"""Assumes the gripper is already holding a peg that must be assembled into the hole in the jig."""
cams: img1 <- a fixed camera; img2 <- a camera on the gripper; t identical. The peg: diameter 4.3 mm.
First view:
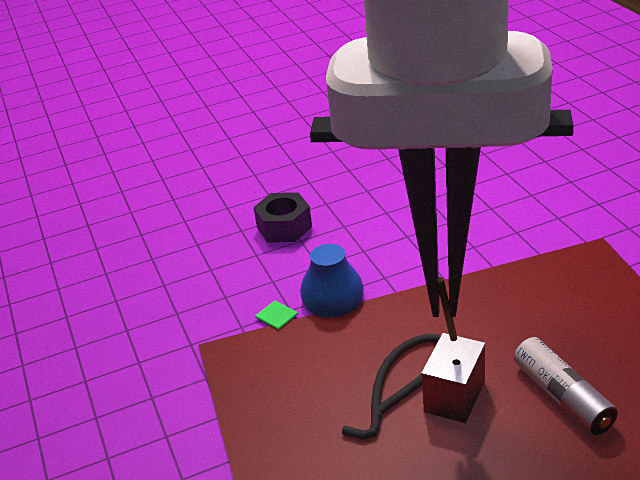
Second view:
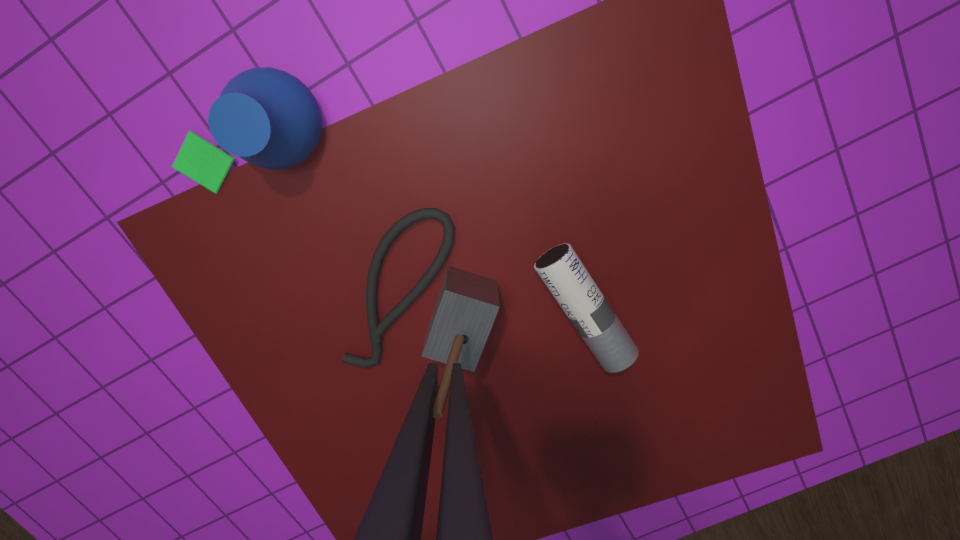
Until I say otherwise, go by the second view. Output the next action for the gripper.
Swing the peg's rear end 8° to the right and 6° nearer to the camera, pivoting on its leading end. Move the peg 0.2 cm to the right and 0.7 cm further from the camera. Then slide it straight in.
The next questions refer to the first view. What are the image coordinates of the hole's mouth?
(456, 362)
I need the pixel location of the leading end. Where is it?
(453, 338)
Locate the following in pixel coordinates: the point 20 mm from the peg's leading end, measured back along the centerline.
(448, 315)
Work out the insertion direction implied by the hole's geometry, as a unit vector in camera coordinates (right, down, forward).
[0.10, 0.80, 0.59]
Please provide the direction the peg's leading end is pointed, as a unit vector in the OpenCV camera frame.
[0.25, 0.74, 0.63]
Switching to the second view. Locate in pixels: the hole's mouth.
(463, 339)
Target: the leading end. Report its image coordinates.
(459, 338)
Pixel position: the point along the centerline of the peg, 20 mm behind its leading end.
(451, 365)
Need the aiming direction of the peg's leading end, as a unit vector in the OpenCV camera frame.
[0.14, -0.43, 0.89]
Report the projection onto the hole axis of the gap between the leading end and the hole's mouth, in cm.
1.2
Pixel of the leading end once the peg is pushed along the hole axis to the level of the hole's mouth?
(460, 325)
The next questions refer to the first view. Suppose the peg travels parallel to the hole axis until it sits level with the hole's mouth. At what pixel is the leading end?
(454, 353)
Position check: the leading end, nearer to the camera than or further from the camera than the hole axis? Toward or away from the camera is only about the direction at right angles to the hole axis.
Further
